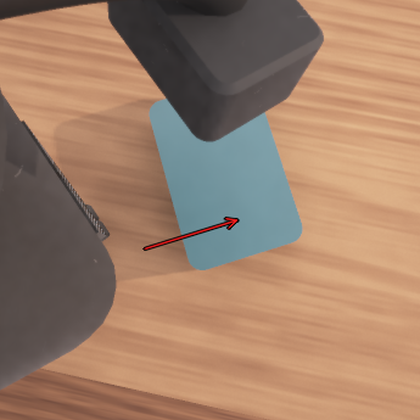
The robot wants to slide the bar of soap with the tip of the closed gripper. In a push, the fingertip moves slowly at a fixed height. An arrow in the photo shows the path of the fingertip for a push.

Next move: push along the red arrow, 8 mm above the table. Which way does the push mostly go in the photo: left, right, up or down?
right

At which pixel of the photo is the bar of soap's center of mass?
(225, 173)

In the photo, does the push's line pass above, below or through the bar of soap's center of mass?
Below it

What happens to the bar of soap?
It slides, and turns counterclockwise by about 30° (seen from above).
